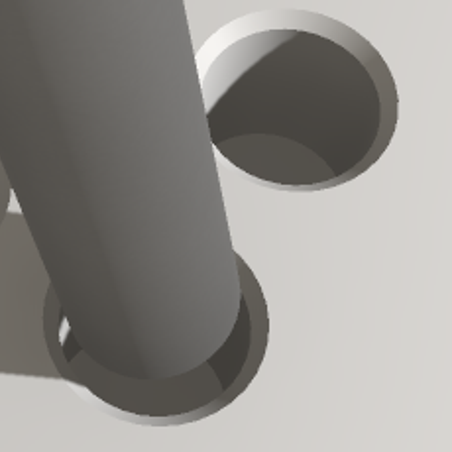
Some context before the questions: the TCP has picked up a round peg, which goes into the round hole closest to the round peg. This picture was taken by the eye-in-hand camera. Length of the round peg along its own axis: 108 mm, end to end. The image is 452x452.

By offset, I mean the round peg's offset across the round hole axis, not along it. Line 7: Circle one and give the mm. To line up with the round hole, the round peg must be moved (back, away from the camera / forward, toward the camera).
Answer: Forward, toward the camera, 1.5 mm

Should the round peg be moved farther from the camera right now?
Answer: No

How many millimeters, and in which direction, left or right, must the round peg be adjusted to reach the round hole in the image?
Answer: 0.6 mm, right

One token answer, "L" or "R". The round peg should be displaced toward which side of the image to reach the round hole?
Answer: R

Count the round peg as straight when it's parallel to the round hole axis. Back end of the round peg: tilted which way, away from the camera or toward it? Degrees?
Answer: Toward the camera, 3°

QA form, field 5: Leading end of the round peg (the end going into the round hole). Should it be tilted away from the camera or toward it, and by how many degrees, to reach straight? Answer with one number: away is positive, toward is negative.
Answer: -3°

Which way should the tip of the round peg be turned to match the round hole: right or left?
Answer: Left
